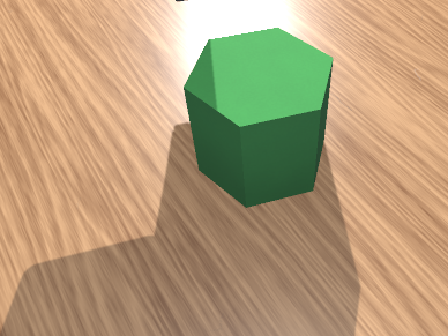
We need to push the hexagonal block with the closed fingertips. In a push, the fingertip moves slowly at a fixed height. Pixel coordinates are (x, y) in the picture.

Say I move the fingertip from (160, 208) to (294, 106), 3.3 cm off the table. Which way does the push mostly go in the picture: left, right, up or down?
right

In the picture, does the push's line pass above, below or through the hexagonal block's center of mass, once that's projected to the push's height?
Below it

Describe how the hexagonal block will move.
It slides, and turns counterclockwise by about 40° (seen from above).
